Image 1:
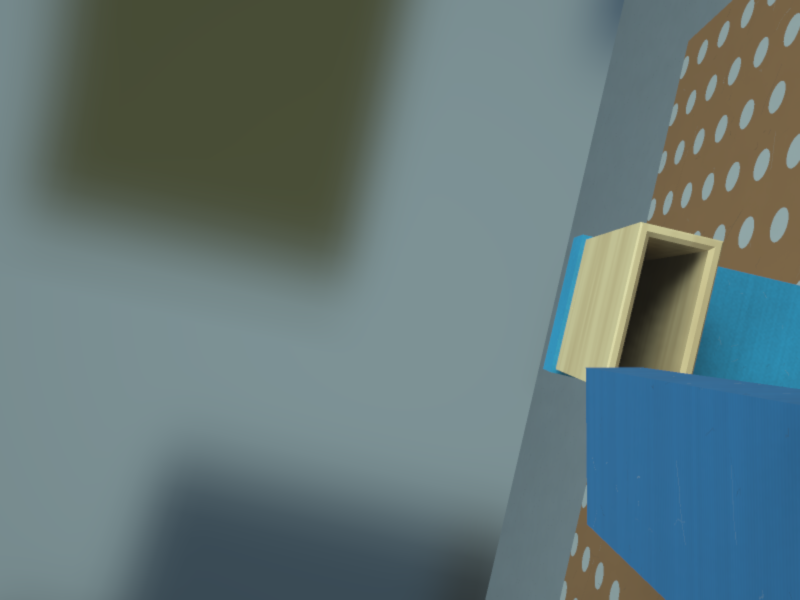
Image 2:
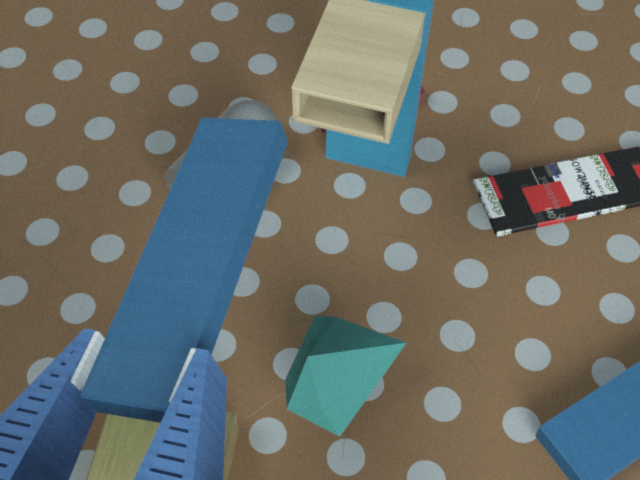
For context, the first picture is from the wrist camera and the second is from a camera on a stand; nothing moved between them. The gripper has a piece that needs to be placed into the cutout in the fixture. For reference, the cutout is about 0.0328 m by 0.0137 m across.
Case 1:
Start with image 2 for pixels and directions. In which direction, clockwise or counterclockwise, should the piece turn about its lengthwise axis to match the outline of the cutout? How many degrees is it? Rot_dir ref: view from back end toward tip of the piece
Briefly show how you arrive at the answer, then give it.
Across its tip, its midline runs from [208, 126] to [283, 130]
Matched to the cutout, that would run from [206, 120] to [284, 136]
So it's rolled about 13° counterclockwise
Final answer: Clockwise, 13°

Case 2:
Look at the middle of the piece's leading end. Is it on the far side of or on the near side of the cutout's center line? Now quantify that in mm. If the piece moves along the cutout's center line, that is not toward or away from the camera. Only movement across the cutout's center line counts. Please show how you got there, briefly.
Image 2: tip at [245, 128], cutout at [340, 116]
Image 1: tip at [613, 445], cutout at [663, 315]
Let g be the gap along the axis, d the offset away from image 2's camera, and s the offset to the right in image 2
s ≈ -30.1 mm
In image 2 it looks 15.7 mm out along the axis: 0.77 g + 0.64 d + 0.04 s = 15.7
In image 1 it looks -7.9 mm out along the axis: 0.31 g + 0.85 d + 0.42 s = -7.9
Solving: g = 24.8 mm, d = -3.5 mm
Final answer: Near side, 3.5 mm

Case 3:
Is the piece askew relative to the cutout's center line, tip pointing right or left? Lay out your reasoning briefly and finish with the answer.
Tip at [245, 128]
50 mm back along its center line: [199, 244]
If it were straight, that would be at [193, 242]
The difference has a component of 6.0 px right
At about 3.14 px/mm, that's 6.0 / 3.14 = 1.9 mm
Its back end leans asin(1.9 / 50) = 2° that way, so its tip points left
Final answer: Left
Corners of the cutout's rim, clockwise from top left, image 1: [650, 236], [710, 250], [676, 393], [616, 379]
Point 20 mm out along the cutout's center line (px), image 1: [696, 316]
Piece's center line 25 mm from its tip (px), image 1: [655, 466]
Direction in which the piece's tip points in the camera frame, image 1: [-0.01, 0.04, 1.00]
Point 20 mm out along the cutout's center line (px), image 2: [325, 156]
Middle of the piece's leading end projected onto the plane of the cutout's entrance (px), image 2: [268, 78]
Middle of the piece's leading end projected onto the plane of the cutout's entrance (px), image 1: [583, 425]
